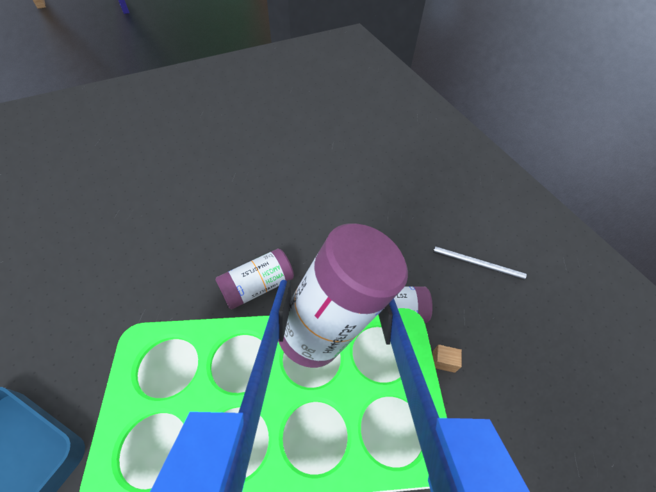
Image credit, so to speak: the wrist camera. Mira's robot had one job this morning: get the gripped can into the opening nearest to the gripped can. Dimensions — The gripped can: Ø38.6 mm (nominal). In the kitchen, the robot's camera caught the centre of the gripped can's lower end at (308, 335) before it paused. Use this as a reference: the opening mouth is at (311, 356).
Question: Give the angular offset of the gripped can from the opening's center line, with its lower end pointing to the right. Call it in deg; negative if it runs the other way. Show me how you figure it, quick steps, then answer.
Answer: Lower end at (308, 335)
50 mm back along its center line: (343, 289)
If it were straight, that would be at (306, 296)
The difference has a component of 38.5 px to the right
At about 2.16 px/mm, that's 38.5 / 2.16 = 17.8 mm
Its top leans asin(17.8 / 50) = 21° that way, so its lower end points to the left
Answer: -21

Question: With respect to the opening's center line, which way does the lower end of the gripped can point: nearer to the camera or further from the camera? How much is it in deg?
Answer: 5 degrees nearer

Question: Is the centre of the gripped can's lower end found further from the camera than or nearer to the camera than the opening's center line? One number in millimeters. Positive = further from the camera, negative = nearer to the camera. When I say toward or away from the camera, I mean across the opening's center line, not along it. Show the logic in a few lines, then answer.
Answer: Lower end at (308, 335), opening at (311, 356)
Gap along the axis ≈ 47.6 mm
Pushed straight in, it lands at (309, 360)
Its miss has a component of 4.4 px nearer to the camera
Scale that way ≈ 1.47 px/mm
Offset = 4.4 / 1.47 = 3.0 mm
Answer: -3.0

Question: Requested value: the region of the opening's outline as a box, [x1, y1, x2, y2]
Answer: [282, 328, 341, 386]

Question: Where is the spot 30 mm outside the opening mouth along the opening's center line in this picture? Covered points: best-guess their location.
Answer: (311, 341)

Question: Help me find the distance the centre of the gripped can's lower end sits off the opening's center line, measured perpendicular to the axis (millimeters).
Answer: 3.3

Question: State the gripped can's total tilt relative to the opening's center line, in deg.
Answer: 22
